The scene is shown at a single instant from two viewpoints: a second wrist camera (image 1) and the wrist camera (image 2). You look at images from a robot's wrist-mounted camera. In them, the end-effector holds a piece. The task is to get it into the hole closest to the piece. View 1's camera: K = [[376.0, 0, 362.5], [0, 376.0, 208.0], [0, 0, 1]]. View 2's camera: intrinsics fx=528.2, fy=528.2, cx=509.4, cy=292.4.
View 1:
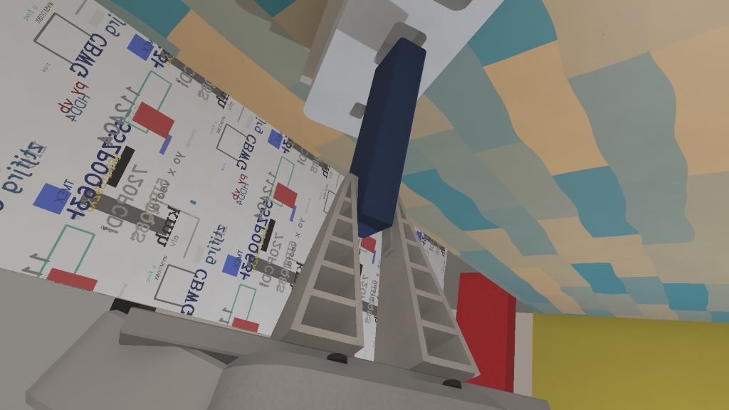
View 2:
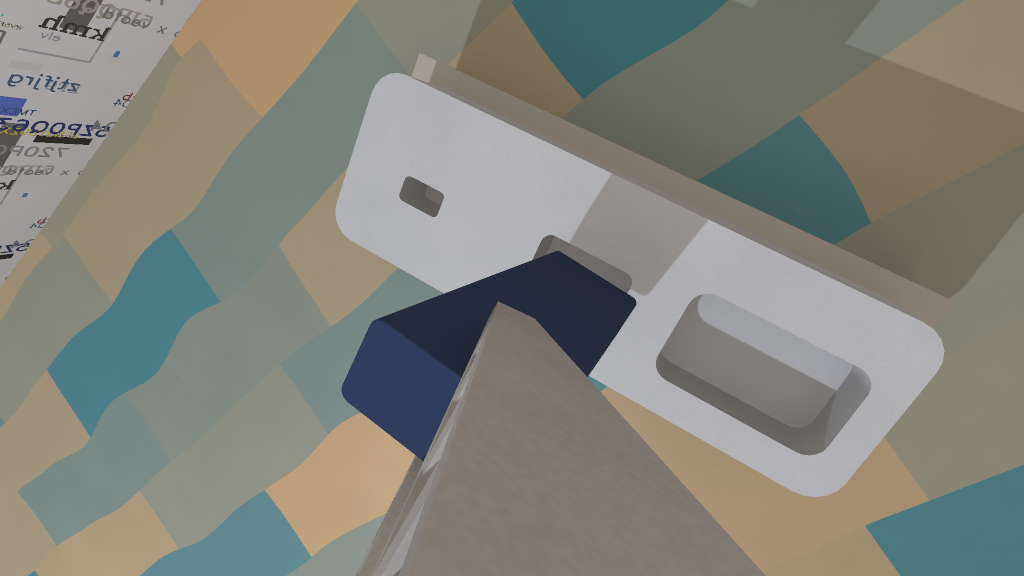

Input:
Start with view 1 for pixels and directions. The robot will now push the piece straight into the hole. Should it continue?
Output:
Not yet. Swing the piece's back end 2° closer to the camera, pivoting on its tip. Twist it 4° counterclockwise, as seen from its back end. Shift the piece 1.6 mm left and 4.8 mm farther from the camera. Then slide it straight in.
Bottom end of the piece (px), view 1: (399, 61)
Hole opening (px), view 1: (398, 49)
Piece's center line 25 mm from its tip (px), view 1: (390, 102)
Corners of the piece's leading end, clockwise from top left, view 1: (401, 35), (428, 50), (398, 83), (374, 70)
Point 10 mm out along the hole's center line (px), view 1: (395, 64)
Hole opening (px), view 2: (577, 279)
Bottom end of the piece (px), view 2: (583, 295)
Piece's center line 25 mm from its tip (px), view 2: (560, 313)
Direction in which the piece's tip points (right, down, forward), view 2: [0.36, -0.18, 0.92]
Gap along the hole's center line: 12.5 mm
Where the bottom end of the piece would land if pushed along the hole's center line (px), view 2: (591, 286)
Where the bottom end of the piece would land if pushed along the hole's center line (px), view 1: (403, 43)
